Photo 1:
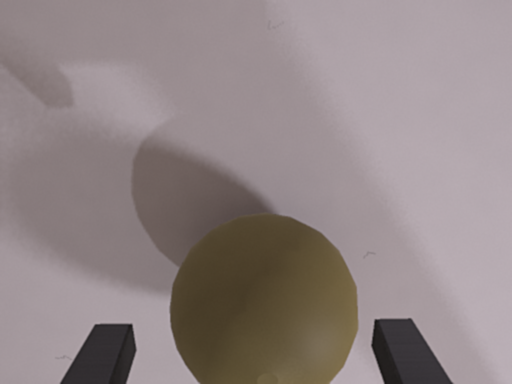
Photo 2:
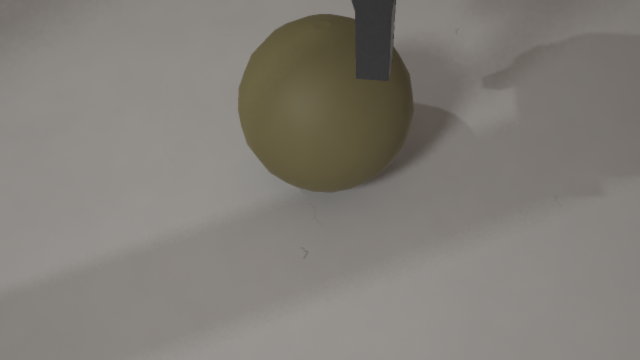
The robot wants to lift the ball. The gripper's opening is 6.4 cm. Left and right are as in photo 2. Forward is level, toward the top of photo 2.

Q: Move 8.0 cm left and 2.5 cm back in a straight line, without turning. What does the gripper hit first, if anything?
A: Nothing
